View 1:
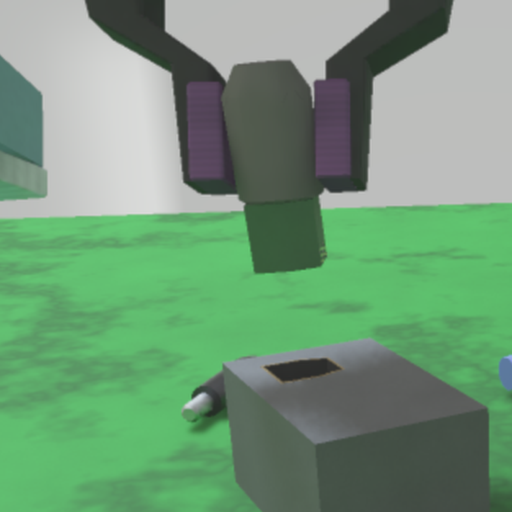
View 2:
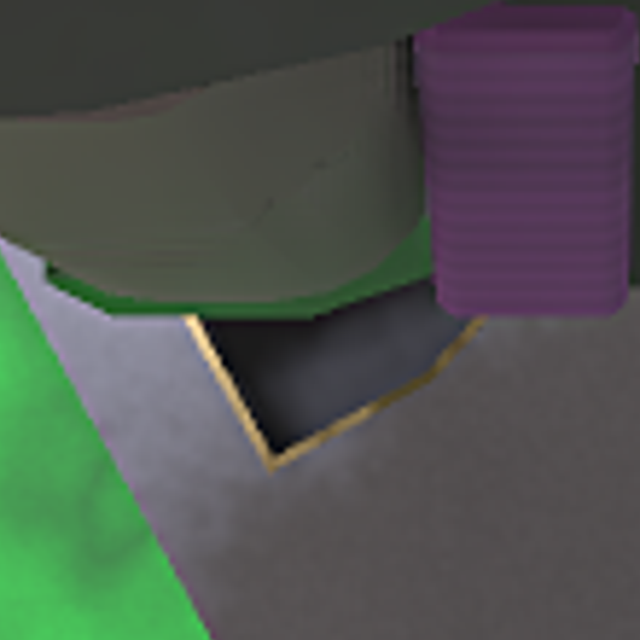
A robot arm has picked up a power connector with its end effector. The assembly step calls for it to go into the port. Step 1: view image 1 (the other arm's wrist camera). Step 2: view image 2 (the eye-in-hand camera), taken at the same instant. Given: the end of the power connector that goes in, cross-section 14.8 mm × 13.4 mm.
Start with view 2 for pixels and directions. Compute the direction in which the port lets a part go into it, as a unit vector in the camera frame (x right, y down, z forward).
[0.00, 0.17, 0.99]

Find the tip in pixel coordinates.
(279, 172)

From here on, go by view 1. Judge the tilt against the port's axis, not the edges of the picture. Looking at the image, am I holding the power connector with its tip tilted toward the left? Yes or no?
No

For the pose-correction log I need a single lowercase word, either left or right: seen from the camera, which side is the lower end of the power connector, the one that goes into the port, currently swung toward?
right

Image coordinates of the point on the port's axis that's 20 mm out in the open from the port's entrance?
(297, 285)

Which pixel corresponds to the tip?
(292, 264)

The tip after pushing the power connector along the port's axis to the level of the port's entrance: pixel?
(300, 367)

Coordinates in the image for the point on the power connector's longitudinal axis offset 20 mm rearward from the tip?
(279, 175)

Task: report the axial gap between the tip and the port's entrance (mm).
24.4 mm

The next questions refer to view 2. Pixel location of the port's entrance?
(337, 273)

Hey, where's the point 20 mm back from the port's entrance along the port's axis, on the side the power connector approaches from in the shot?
(306, 214)

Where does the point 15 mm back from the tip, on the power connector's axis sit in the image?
(224, 118)

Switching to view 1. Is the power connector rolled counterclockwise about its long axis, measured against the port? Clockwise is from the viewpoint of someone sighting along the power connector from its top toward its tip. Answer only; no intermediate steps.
no

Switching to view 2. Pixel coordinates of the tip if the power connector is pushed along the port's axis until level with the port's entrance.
(321, 250)

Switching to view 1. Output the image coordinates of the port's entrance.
(303, 368)

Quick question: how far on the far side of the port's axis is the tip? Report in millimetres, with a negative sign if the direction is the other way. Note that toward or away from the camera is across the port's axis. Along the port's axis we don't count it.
1.4
